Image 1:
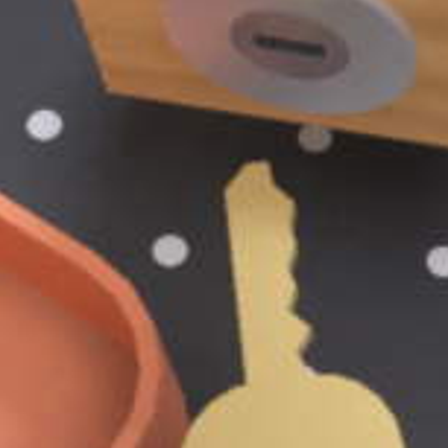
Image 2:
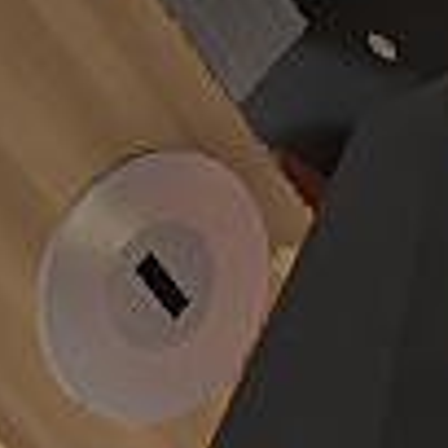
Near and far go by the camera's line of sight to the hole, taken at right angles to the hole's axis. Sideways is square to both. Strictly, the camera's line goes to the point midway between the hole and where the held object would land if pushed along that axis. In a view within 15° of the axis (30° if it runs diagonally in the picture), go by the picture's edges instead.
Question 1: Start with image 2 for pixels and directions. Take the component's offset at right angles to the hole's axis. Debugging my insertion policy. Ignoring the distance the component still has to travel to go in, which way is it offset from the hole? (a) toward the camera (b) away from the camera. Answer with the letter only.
b
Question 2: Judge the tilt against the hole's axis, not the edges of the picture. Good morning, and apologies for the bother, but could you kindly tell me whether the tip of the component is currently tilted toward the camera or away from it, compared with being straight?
Away
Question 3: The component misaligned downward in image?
No
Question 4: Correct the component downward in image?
Yes
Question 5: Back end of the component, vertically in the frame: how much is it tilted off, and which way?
9°, up
